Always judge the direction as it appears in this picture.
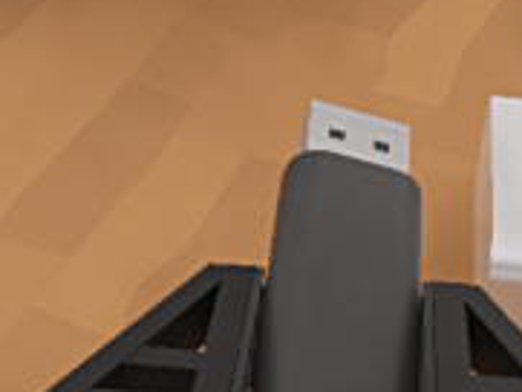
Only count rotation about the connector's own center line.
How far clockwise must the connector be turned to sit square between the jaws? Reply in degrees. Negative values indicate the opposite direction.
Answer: -13
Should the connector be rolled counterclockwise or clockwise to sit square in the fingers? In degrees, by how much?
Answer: Counterclockwise, 13°
